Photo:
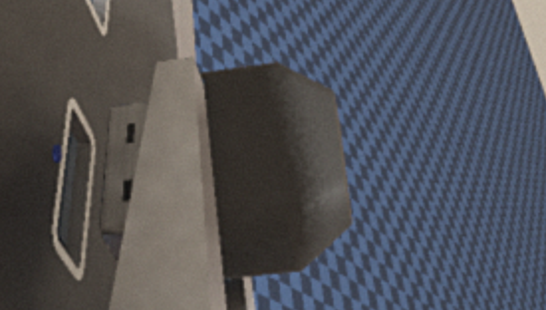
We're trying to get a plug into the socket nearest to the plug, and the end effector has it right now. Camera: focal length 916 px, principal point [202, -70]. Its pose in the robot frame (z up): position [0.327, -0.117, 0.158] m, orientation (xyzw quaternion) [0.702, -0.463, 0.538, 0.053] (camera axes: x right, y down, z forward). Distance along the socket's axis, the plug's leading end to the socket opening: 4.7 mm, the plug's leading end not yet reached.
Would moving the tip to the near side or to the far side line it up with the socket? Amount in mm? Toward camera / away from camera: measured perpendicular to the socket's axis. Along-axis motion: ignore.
Far side, 0.1 mm
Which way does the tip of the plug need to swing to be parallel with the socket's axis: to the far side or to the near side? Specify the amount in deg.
0°
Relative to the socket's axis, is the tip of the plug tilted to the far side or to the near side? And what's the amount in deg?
0°
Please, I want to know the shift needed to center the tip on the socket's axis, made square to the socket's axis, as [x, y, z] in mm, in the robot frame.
[0.1, 0.0, 0.0]
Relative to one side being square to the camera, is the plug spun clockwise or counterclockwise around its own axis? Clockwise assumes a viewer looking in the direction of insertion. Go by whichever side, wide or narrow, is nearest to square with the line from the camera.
Clockwise
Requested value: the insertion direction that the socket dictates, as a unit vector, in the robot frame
[0.01, 0.41, -0.91]
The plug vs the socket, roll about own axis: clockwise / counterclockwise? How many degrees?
0°
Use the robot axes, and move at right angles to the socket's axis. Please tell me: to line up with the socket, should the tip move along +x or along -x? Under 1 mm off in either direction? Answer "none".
none
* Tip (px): [113, 182]
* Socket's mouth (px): [75, 186]
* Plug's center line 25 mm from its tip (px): [330, 156]
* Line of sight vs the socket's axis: 72°
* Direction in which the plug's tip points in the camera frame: [-0.98, 0.16, 0.15]
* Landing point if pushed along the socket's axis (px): [75, 187]
